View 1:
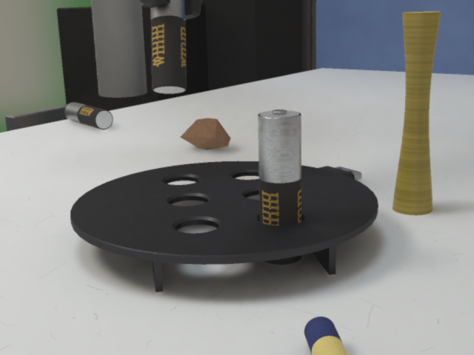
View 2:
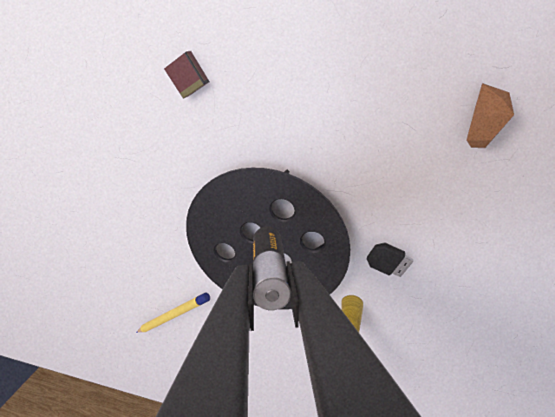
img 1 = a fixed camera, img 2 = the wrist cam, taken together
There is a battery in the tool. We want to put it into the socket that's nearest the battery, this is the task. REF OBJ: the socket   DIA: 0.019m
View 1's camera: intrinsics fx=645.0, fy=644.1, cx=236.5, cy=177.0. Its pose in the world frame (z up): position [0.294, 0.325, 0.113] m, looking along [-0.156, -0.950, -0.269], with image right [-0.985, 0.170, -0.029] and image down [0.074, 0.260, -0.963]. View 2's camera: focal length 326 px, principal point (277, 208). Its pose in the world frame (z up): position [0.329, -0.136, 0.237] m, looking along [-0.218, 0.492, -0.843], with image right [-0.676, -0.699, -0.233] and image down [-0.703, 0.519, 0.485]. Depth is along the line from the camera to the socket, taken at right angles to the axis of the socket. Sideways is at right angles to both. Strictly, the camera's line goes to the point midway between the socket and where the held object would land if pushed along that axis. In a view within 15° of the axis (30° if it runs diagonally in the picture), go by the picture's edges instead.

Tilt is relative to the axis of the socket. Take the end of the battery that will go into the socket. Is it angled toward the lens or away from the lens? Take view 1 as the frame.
Toward the lens

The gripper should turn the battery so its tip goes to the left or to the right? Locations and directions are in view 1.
So the tip goes to the right.

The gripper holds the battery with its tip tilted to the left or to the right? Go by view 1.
The tip is tilted to the left.

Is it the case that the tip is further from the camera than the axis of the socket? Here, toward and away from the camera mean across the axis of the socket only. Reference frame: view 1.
yes

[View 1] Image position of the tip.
(169, 90)

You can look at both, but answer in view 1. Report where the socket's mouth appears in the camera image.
(181, 179)

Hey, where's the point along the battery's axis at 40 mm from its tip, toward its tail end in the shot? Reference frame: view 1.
(168, 16)

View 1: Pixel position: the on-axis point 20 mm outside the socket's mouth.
(179, 143)

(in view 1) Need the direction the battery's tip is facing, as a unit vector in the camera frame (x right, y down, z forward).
[0.02, 1.00, -0.09]

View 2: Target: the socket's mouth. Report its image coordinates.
(282, 210)

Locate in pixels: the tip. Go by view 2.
(267, 238)

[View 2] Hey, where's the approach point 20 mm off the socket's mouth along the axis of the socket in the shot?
(276, 223)

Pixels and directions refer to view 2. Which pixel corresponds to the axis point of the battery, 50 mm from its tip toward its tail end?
(270, 278)

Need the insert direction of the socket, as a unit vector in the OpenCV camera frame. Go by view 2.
[0.23, -0.49, 0.84]

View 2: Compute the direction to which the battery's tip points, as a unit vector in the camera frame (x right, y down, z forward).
[-0.07, -0.32, 0.95]

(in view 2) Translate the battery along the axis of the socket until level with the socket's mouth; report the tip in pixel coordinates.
(282, 204)

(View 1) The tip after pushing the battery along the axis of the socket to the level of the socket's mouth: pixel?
(174, 177)
